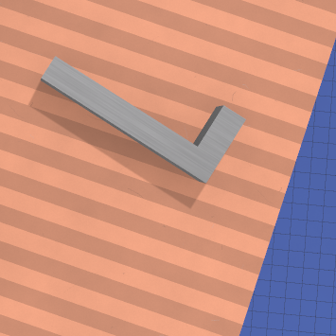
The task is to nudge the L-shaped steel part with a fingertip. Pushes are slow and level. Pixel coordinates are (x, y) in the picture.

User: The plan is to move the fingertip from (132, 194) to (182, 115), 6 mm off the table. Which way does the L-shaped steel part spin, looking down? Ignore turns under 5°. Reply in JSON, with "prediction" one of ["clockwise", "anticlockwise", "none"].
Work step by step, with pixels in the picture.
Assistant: In the picture, it goes mostly up.
The center of mass is at (146, 122).
The push's line passes right of the center of mass.
Pushing up, right of the center of mass, turns it counterclockwise.
Answer: {"prediction": "anticlockwise"}
